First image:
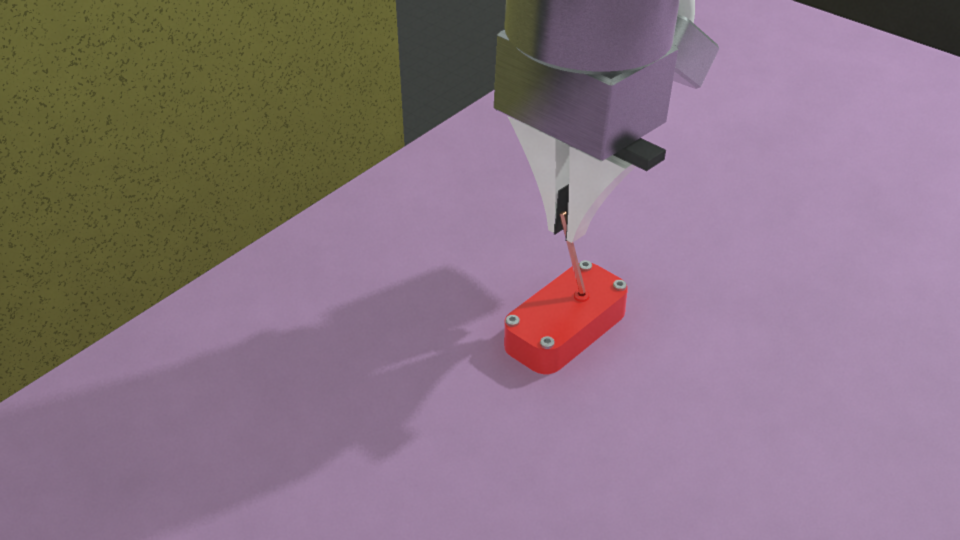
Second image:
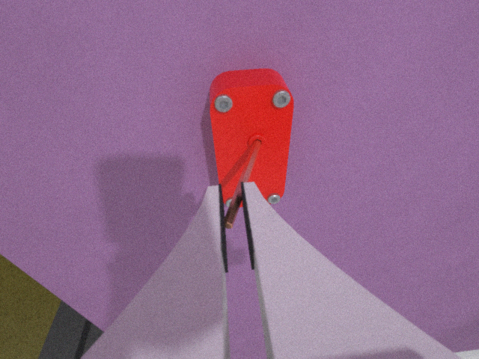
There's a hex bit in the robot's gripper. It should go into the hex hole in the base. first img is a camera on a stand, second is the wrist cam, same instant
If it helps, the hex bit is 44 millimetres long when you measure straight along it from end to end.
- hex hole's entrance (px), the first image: (581, 293)
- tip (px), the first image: (582, 292)
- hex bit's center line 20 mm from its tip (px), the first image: (573, 257)
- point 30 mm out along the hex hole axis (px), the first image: (585, 246)
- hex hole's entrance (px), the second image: (257, 143)
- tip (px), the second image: (257, 143)
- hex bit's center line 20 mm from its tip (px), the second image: (246, 173)
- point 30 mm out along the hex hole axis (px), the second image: (269, 193)
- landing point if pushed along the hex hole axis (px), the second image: (257, 142)
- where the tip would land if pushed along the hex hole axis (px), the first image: (582, 293)
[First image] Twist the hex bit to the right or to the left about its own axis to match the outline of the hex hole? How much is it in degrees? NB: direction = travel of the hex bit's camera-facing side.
Can't tell exactly from this view: somewhere between 29 degrees left and 6 degrees right. I'd look again from closer, or from another side.
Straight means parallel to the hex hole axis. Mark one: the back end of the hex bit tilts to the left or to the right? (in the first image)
left
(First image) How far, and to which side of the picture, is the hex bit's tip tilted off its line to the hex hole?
16° to the right
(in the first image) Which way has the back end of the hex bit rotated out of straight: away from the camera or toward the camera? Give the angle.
Away from the camera, 12°
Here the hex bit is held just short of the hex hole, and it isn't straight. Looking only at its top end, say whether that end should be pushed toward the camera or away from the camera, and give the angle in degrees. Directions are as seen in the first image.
Toward the camera, 12°
